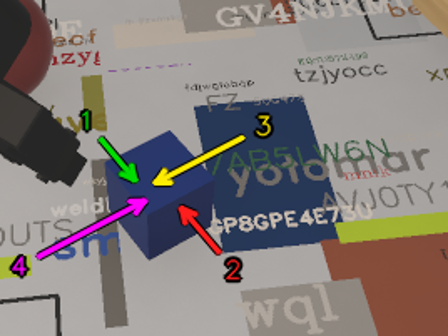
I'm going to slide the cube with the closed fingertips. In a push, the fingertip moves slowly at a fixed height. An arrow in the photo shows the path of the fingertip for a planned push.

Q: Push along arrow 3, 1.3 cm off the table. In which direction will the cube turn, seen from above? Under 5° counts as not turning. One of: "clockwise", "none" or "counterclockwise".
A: counterclockwise

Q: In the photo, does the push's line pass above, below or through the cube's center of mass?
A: Above it

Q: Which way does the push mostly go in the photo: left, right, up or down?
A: left

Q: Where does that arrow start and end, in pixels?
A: From [242, 137] to [155, 182]
